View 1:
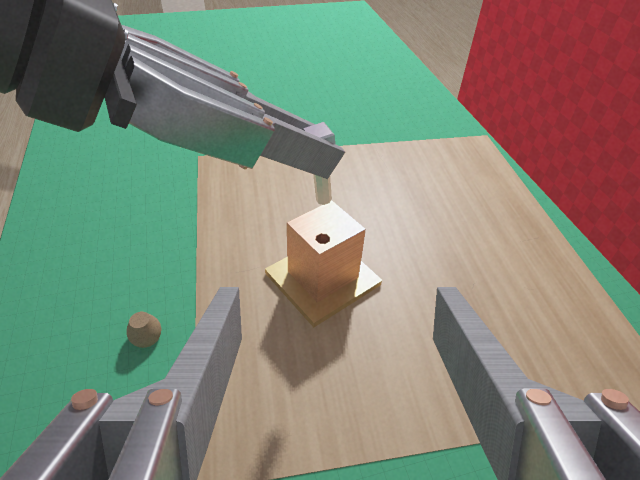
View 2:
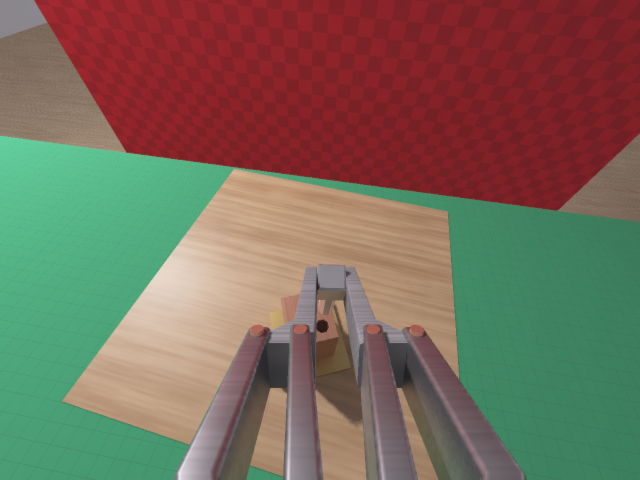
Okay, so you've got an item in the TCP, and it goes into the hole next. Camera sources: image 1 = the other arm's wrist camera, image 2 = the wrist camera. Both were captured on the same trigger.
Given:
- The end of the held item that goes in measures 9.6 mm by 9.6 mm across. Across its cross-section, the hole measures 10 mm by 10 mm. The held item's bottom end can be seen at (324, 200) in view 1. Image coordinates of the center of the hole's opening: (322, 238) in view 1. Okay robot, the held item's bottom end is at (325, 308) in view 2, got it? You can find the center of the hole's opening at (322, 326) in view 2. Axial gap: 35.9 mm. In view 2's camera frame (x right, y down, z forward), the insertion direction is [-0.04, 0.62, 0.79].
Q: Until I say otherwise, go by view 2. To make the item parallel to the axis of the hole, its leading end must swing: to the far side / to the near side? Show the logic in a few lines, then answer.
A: Leading end at (325, 308)
50 mm back along its center line: (331, 279)
If it were straight, that would be at (330, 269)
The difference has a component of 9.2 px to the near side
At about 1.62 px/mm, that's 9.2 / 1.62 = 5.7 mm
Its upper end leans asin(5.7 / 50) = 7° that way, so its leading end points to the far side
Answer: Near side
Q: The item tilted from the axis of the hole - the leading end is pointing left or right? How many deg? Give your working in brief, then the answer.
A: Leading end at (325, 308)
50 mm back along its center line: (331, 279)
If it were straight, that would be at (330, 269)
The difference has a component of 1.9 px right
At about 1.88 px/mm, that's 1.9 / 1.88 = 1.0 mm
Its upper end leans asin(1.0 / 50) = 1° that way, so its leading end points left
Answer: Left, 1°
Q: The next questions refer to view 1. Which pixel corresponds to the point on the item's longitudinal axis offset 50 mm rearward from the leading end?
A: (318, 137)
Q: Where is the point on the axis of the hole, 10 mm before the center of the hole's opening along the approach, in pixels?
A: (323, 228)
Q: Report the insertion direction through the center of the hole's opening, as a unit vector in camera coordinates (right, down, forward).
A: [-0.03, 0.70, 0.71]
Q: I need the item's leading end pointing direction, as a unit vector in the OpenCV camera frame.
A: [0.07, 0.66, 0.74]
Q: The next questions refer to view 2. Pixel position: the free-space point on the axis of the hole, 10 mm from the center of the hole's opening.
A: (323, 321)
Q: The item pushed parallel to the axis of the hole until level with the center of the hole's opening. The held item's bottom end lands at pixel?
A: (322, 326)
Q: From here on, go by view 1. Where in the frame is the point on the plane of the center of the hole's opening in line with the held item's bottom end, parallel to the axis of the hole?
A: (322, 239)
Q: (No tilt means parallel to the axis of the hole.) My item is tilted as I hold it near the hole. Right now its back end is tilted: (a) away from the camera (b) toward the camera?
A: b
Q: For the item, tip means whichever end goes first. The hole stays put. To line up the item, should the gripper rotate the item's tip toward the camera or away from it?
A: Rotate the tip 3° toward the camera.
